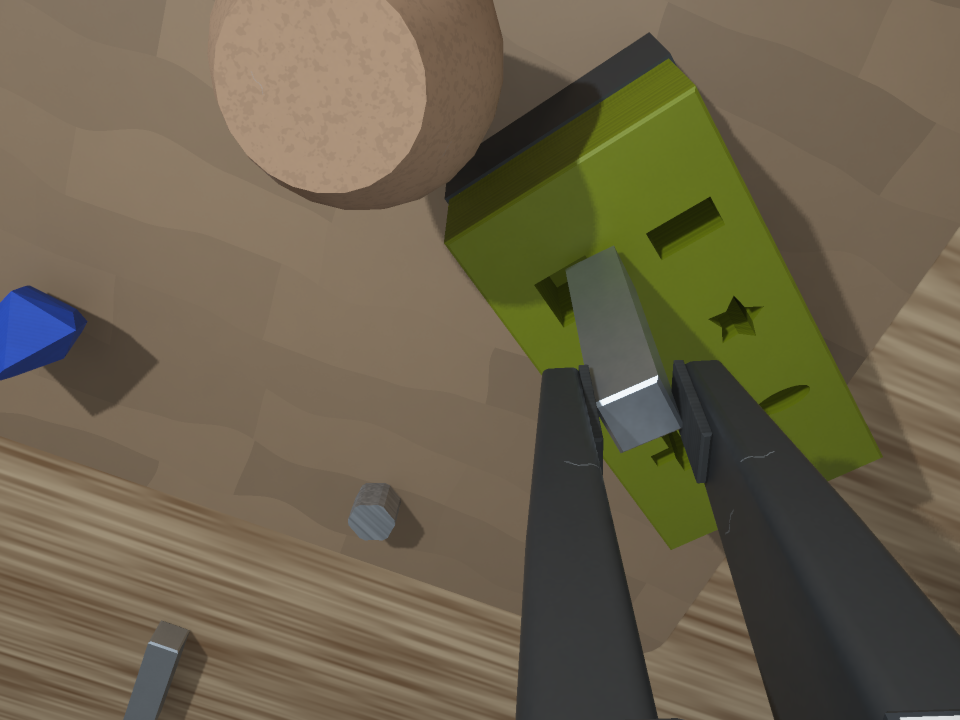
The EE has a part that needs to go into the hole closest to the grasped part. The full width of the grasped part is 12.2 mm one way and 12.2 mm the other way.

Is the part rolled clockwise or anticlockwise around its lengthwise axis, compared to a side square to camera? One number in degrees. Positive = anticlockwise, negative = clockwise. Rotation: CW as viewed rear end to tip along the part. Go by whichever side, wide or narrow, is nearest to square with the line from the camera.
+11
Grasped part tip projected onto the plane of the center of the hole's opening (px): (599, 273)
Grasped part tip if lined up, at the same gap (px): (574, 296)

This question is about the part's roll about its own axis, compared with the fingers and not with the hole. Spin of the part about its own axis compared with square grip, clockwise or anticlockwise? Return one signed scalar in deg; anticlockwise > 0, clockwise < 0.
+25
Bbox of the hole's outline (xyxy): [533, 255, 613, 327]
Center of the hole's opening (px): (574, 292)
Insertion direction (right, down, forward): [0.01, -0.52, 0.85]

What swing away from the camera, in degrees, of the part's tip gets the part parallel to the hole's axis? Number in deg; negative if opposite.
0
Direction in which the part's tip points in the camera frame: [0.01, -0.52, 0.85]

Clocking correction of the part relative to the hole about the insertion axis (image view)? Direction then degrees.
CCW 5 deg
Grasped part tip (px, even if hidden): (600, 277)
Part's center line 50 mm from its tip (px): (634, 398)
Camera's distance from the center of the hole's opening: 19.0 cm
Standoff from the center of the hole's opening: 1.9 mm

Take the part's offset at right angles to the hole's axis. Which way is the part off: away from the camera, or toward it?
toward

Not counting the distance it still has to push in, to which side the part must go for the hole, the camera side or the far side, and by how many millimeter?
To the far side, 3.2 mm.
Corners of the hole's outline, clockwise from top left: (533, 284), (585, 255), (613, 299), (563, 327)
